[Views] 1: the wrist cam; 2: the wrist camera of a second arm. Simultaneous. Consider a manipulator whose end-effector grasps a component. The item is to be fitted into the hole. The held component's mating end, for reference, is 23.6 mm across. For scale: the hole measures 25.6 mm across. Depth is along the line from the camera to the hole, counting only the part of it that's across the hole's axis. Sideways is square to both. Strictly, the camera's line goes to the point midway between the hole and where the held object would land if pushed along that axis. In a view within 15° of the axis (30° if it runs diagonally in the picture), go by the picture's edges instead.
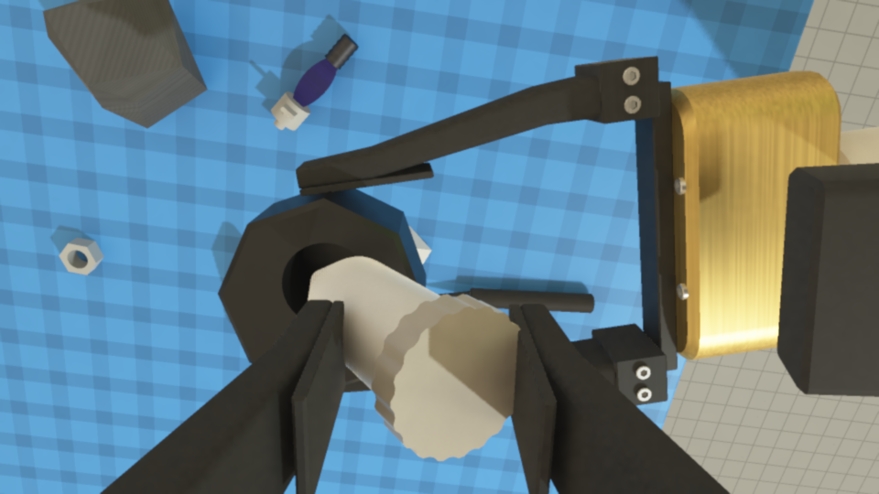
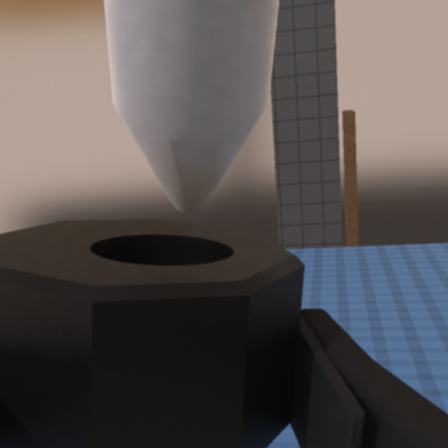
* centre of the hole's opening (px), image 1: (326, 285)
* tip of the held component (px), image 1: (321, 279)
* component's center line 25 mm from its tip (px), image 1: (360, 308)
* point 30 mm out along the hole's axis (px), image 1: (305, 326)
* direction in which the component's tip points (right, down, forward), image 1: [-0.52, -0.23, 0.82]
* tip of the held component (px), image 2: (189, 202)
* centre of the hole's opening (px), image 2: (161, 248)
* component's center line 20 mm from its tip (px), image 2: (190, 100)
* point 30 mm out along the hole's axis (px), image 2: (166, 73)
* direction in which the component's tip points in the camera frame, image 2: [0.03, 0.70, 0.71]
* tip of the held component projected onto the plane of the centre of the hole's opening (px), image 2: (187, 250)
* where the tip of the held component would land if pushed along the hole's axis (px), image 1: (326, 270)
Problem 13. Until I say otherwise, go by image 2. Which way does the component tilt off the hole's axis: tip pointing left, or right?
right
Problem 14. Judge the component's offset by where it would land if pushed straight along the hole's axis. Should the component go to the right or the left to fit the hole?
It should go to the left.
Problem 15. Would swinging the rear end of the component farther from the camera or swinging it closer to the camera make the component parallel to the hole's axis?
farther
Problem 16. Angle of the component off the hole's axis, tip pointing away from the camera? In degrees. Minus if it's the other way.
31
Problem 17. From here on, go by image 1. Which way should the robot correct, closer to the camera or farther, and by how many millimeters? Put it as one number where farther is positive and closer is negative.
+4.2 mm
